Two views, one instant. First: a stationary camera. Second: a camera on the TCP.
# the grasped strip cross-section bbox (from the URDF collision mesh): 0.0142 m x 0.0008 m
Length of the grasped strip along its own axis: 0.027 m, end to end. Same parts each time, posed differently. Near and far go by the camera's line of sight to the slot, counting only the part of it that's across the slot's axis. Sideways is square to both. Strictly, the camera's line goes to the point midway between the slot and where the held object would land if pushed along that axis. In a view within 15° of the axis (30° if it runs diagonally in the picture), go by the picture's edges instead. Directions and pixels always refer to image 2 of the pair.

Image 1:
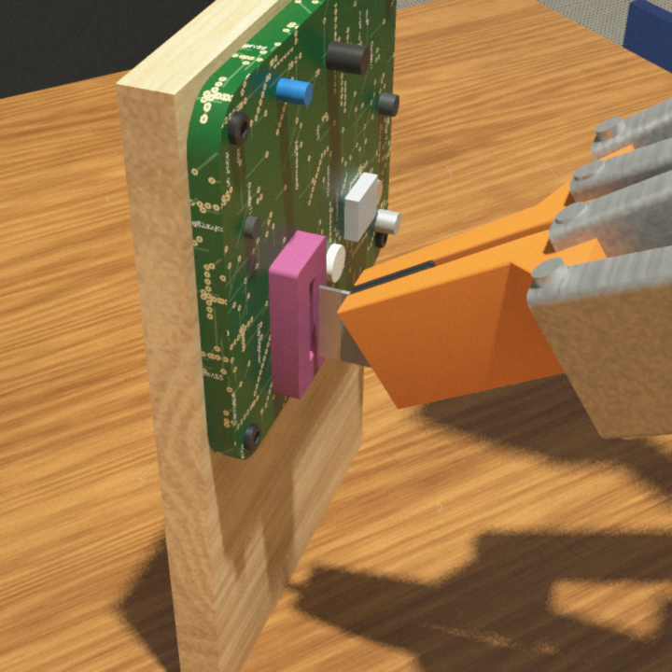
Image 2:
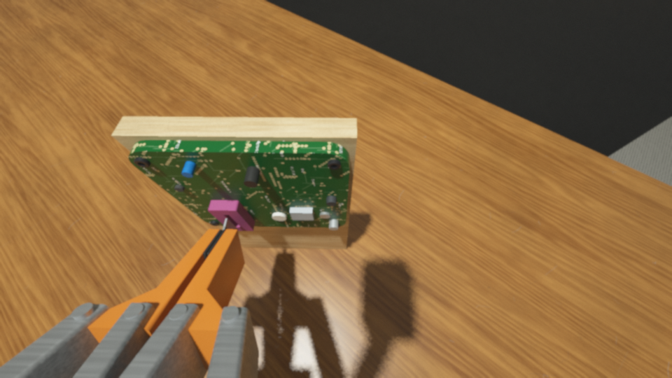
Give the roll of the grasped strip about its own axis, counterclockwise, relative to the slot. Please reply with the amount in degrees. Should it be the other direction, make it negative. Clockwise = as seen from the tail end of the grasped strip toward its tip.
0

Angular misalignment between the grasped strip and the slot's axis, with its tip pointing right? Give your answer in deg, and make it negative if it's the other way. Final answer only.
0

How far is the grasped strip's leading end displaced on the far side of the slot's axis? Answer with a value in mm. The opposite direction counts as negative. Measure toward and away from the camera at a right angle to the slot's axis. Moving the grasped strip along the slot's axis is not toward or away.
0.0

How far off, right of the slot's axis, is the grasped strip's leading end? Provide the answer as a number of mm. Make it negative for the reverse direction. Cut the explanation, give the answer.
0.0
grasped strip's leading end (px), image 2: (232, 223)

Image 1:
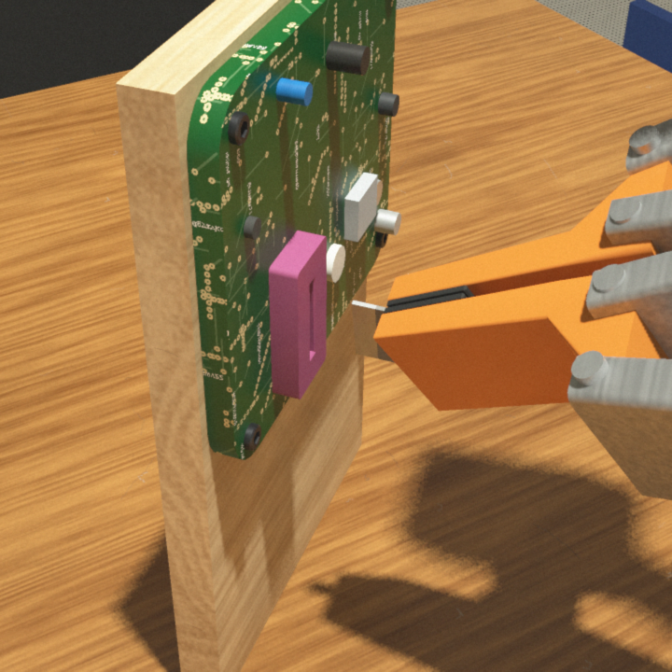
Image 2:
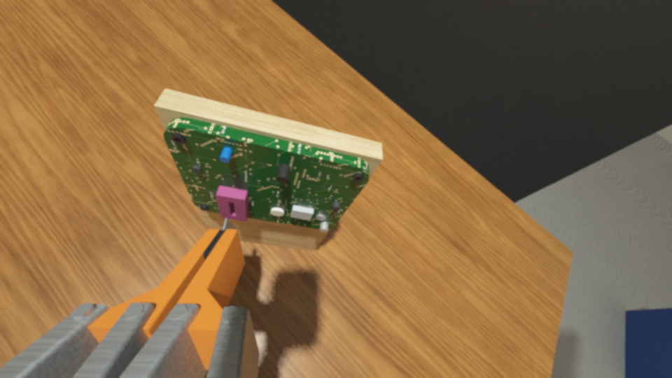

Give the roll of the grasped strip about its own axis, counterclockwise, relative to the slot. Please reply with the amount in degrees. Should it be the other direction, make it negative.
+17

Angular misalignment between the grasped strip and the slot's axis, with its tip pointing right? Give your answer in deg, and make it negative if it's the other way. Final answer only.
-3

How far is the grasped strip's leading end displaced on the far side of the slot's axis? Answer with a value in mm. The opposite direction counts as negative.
+0.7

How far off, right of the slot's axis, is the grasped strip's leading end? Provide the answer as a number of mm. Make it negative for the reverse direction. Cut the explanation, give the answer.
+1.8
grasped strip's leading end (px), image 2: (232, 223)

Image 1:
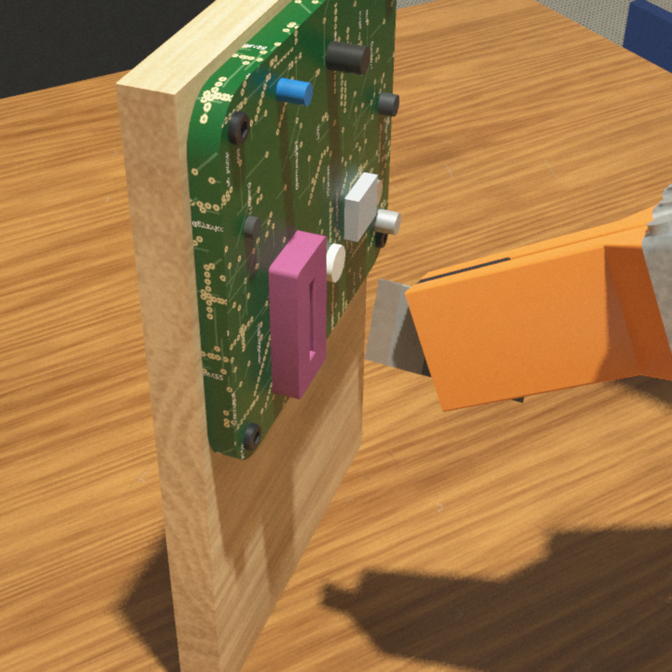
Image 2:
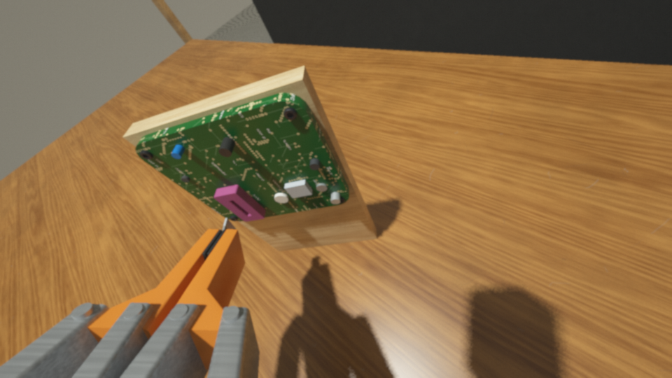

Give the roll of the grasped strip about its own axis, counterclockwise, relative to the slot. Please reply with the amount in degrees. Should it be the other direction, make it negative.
-18

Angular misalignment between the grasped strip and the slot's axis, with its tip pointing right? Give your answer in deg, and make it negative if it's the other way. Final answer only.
-2

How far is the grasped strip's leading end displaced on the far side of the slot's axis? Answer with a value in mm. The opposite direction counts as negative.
-2.1

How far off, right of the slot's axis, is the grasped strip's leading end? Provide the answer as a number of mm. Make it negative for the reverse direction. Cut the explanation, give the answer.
-2.0
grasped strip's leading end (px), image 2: (231, 224)

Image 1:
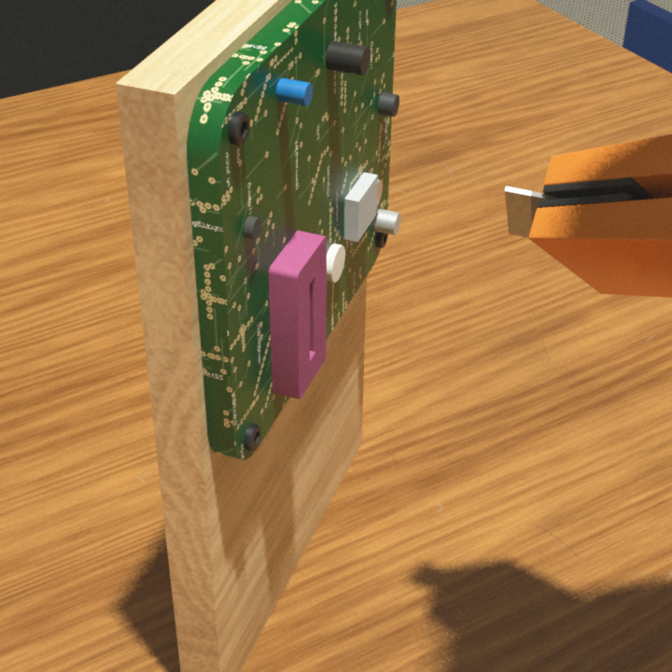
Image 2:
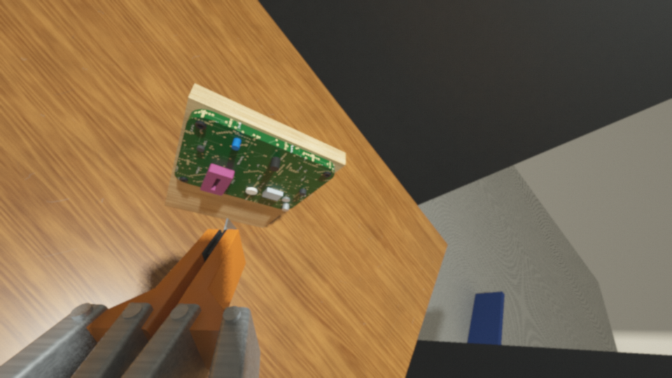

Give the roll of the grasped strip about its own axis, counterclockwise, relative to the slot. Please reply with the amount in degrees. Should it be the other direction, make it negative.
+31

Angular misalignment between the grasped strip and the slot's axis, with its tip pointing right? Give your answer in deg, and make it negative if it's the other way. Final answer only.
0

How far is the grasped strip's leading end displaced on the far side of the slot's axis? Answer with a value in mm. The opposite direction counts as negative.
-20.8

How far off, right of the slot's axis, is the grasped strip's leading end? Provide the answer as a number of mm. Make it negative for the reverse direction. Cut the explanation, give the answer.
+12.8
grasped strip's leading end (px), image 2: (232, 223)
